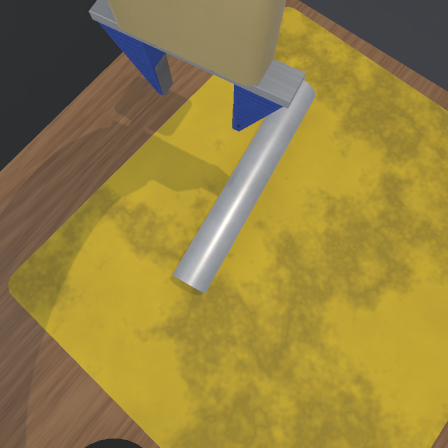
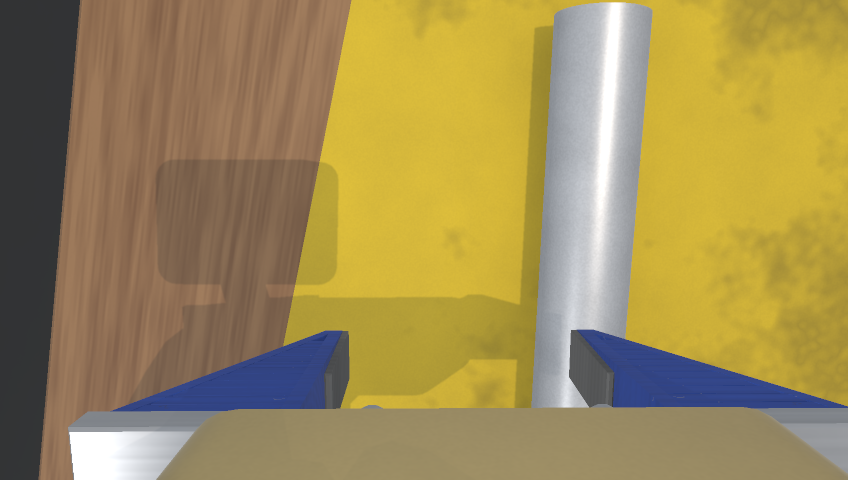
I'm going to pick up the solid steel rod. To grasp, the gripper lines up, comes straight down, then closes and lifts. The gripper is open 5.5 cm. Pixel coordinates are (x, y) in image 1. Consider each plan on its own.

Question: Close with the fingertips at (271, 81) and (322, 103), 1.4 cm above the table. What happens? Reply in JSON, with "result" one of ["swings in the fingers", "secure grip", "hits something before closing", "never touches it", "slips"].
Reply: {"result": "swings in the fingers"}

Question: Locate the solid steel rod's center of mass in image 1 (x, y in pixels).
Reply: (248, 180)

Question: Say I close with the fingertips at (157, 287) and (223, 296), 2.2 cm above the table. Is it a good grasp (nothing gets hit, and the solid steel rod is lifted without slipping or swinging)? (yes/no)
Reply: no
